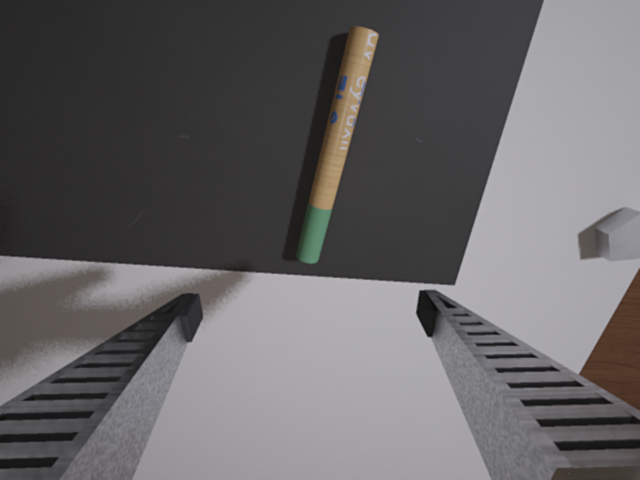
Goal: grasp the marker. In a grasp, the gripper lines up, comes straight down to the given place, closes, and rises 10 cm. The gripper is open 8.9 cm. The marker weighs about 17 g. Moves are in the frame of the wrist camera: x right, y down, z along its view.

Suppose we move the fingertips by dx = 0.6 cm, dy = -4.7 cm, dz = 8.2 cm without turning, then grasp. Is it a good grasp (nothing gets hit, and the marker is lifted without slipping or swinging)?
Yes.
